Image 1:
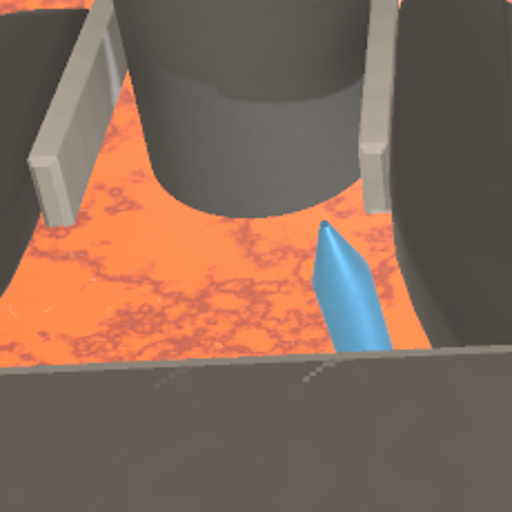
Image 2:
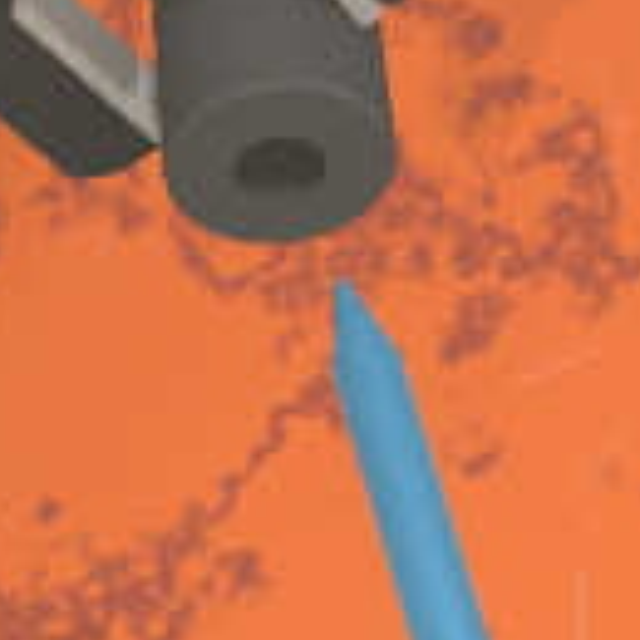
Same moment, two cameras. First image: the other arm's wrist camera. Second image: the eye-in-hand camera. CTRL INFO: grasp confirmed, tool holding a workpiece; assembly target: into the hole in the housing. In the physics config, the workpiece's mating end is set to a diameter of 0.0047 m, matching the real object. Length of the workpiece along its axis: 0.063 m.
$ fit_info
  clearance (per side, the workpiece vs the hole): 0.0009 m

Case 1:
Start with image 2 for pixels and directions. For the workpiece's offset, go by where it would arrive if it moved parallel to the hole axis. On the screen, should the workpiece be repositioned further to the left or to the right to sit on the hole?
It should be repositioned further to the left.
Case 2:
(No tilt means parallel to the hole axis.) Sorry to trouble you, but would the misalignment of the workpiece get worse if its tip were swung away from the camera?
No
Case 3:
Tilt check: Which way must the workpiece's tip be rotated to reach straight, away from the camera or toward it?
The tip must be rotated 6° away from the camera.
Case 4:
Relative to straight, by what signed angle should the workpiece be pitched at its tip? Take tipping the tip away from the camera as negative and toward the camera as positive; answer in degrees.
-6°
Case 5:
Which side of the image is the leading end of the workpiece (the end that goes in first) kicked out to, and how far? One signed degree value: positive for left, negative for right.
9°
